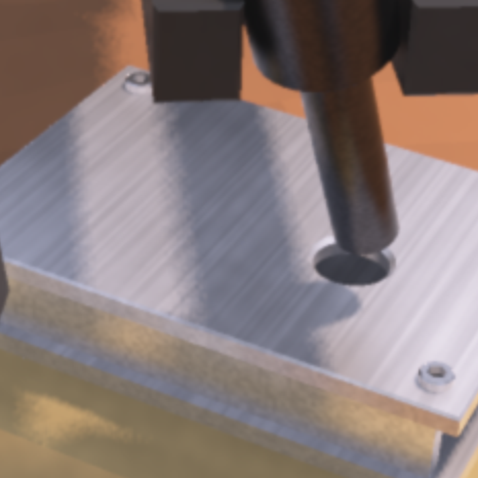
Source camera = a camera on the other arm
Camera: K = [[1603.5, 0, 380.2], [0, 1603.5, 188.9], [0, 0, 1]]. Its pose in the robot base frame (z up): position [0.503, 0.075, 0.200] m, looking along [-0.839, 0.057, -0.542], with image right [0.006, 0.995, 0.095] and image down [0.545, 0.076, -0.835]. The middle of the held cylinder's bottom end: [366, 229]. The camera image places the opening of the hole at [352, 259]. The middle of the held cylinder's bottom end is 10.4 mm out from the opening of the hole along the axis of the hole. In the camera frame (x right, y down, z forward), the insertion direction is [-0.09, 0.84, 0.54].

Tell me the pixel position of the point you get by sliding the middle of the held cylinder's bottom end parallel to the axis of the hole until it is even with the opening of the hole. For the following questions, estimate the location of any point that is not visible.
[359, 291]

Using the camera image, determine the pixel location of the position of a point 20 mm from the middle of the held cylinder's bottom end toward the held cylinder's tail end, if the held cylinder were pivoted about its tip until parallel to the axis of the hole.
[380, 99]

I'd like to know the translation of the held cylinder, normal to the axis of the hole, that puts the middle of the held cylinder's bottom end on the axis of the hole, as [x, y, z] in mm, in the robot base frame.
[-7.4, -1.1, 0.0]

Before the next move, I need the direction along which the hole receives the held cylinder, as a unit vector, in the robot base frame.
[0.00, 0.00, -1.00]

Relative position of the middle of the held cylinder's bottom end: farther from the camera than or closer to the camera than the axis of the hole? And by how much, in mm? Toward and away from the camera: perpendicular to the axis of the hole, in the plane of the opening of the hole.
7.3 mm closer

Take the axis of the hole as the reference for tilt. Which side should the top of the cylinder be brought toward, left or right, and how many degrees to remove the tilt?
Right, 12.1°

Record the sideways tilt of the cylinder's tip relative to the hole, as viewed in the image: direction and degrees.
Right, 12.1°

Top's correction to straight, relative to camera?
14.7° away from the camera.

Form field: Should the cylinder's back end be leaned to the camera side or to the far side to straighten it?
The back end should be leaned 14.7° to the far side.

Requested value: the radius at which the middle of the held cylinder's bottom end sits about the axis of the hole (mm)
7.5
